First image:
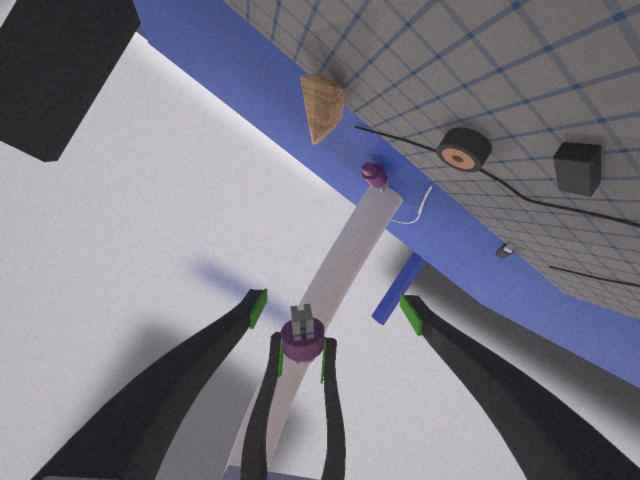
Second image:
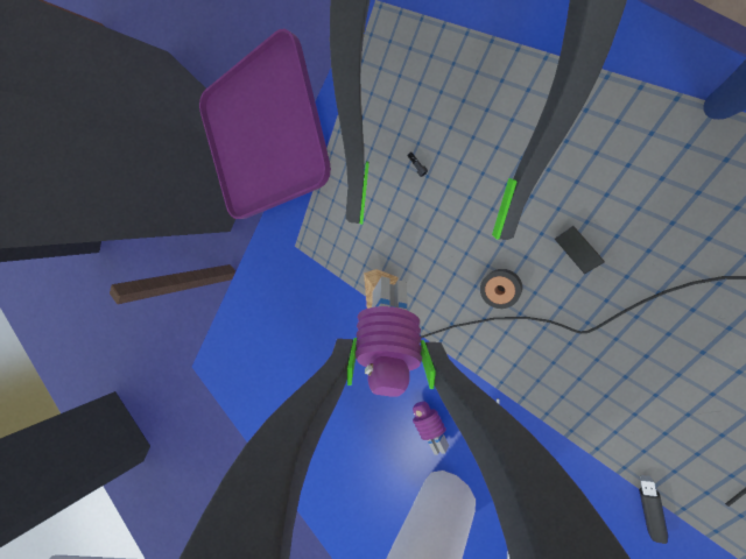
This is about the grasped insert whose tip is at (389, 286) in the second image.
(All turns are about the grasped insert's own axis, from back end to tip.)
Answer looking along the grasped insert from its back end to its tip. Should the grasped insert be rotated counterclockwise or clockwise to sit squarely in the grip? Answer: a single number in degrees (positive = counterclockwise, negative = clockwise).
17.6
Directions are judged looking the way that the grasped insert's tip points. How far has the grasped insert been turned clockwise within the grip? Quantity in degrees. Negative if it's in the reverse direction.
17.6
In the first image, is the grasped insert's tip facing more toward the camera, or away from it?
toward
